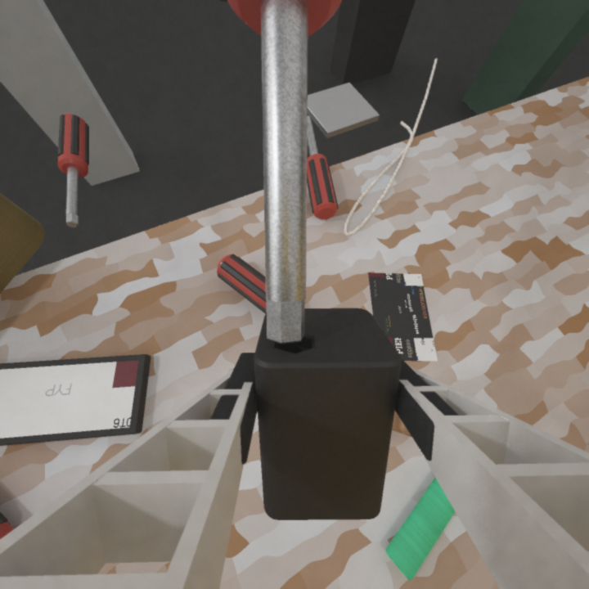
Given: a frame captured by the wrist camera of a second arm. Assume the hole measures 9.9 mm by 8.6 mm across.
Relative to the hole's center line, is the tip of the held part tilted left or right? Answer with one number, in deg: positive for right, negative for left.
-1
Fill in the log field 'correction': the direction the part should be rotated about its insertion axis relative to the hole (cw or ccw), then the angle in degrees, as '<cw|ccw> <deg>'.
ccw 12
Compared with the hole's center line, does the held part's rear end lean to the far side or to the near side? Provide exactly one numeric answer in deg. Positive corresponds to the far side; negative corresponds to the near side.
10
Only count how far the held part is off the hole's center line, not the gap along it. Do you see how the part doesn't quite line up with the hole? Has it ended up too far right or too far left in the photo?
It's ended up too far left.
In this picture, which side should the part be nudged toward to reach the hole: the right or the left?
It should be nudged toward the right.
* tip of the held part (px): (286, 338)
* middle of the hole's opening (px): (294, 341)
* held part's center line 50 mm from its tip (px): (284, 113)
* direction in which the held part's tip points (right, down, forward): [0.00, 0.99, 0.16]
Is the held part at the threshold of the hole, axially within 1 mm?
yes
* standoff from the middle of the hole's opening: 0.8 mm
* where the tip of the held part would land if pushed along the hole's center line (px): (286, 341)
